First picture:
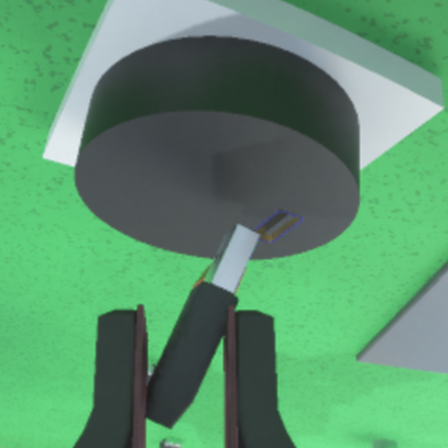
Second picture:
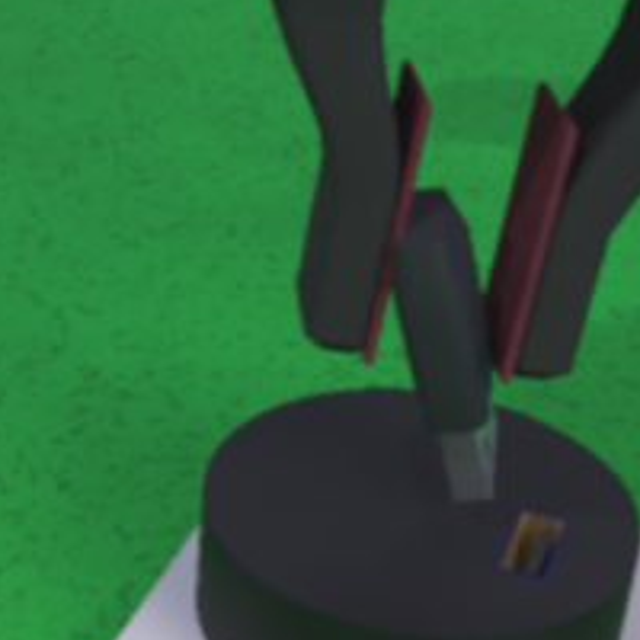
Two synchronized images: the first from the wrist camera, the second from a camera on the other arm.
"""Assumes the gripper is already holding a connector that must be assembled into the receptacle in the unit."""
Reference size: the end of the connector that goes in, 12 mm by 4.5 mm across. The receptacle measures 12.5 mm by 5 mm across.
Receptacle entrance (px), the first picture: [275, 227]
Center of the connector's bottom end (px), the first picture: [242, 234]
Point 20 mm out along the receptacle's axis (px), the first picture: [267, 321]
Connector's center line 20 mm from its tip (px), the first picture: [197, 332]
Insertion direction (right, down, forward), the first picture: [0.12, -0.95, 0.27]
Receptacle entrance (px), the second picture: [533, 544]
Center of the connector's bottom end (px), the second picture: [475, 463]
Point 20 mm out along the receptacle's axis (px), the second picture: [560, 397]
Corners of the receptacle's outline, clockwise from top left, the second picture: [524, 511], [564, 521], [542, 578], [499, 567]
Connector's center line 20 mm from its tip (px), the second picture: [448, 340]
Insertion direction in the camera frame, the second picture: [-0.08, 0.84, 0.53]
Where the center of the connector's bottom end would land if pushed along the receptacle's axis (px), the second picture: [468, 507]
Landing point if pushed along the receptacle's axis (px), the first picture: [244, 205]
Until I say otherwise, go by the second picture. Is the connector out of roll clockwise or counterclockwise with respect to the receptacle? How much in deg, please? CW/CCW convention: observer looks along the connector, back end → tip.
11° counterclockwise
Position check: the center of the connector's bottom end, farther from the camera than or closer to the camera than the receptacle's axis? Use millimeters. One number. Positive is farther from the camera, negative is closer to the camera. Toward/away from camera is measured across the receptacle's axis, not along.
+5
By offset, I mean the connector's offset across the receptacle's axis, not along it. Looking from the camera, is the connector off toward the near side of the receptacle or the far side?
Far side
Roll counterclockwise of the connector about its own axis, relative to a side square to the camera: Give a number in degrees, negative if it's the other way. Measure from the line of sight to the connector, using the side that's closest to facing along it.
-12
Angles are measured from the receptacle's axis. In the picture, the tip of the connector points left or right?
right
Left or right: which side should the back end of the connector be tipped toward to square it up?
Right
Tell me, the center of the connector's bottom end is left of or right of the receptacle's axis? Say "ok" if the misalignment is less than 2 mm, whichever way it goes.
Left
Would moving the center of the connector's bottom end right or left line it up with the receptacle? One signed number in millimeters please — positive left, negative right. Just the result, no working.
-8
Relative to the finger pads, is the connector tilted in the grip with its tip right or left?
Right
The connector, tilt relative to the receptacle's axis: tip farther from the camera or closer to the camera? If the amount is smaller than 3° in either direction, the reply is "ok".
Farther
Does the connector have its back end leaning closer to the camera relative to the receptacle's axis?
Yes
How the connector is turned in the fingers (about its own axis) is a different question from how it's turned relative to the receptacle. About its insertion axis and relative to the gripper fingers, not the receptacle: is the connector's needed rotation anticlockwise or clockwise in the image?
anticlockwise
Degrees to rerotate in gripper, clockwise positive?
-9°
